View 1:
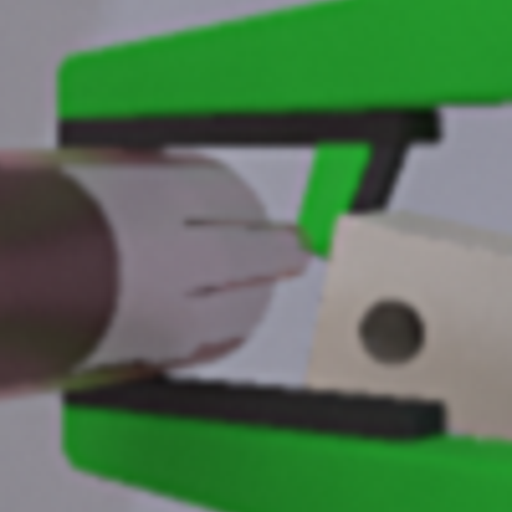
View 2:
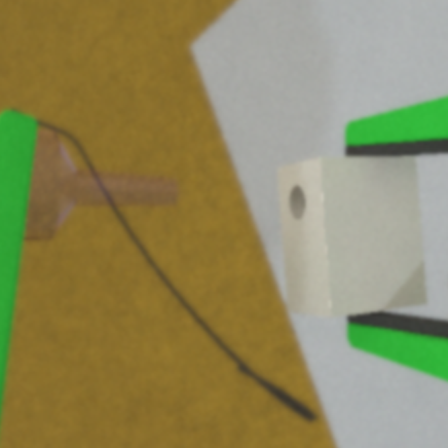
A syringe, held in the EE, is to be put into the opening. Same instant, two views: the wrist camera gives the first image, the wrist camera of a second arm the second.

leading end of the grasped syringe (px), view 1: (287, 250)
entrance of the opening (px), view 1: (391, 332)
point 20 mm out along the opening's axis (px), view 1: (314, 353)
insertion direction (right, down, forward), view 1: [0.51, -0.02, 0.86]
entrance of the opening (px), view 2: (297, 202)
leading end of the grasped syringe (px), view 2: (173, 192)
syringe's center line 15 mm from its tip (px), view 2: (70, 187)
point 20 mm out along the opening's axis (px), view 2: (190, 207)
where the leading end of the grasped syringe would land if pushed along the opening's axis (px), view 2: (319, 187)
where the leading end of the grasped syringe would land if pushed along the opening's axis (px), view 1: (390, 237)
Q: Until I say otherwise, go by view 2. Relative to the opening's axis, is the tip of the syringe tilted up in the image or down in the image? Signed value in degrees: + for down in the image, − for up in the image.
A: 5
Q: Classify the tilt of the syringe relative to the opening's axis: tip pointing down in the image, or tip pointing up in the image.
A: down
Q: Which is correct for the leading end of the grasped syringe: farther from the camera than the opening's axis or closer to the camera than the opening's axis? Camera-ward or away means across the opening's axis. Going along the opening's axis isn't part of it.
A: closer
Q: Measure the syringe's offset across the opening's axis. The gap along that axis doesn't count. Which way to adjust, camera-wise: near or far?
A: Far.
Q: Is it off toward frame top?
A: Yes
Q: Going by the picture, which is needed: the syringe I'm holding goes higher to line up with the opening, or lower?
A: lower
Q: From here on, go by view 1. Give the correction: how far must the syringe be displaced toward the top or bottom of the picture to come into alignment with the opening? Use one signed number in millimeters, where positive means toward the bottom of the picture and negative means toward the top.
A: +8 mm
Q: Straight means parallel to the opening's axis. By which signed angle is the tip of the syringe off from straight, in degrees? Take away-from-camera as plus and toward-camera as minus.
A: -5°
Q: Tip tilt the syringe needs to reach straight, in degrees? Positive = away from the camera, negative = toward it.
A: +5°
